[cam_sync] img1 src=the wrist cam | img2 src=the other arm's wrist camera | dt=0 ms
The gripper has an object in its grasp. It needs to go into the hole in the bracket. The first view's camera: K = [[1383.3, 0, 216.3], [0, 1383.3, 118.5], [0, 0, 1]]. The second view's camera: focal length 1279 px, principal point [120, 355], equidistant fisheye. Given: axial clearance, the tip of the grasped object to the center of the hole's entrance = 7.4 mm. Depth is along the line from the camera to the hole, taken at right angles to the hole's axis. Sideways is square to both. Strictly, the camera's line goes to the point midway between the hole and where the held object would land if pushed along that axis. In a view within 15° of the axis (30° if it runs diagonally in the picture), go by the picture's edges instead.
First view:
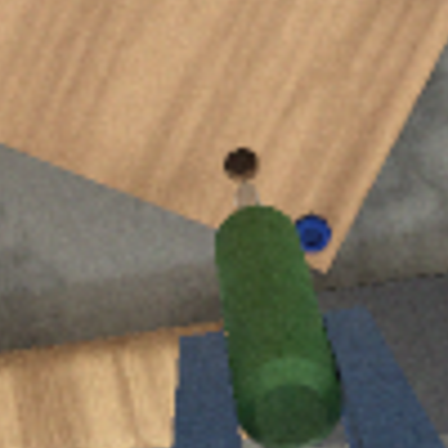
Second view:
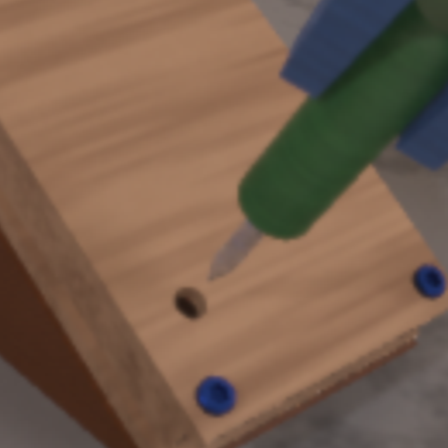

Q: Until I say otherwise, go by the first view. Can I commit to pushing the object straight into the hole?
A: Yes. It's lined up and straight, so guide it straight in.
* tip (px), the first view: [244, 181]
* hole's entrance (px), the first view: [241, 165]
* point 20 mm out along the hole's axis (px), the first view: [252, 214]
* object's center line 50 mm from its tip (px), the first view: [275, 337]
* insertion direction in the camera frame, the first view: [-0.06, -0.33, 0.94]
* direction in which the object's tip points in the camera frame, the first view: [-0.06, -0.33, 0.94]
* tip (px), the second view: [209, 280]
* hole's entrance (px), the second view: [190, 302]
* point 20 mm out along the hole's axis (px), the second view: [244, 242]
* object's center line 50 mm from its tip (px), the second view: [370, 94]
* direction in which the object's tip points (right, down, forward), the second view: [-0.34, 0.41, 0.85]
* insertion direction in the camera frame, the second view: [-0.34, 0.41, 0.85]
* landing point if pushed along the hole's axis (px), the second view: [190, 301]
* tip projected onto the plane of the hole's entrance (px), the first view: [240, 164]
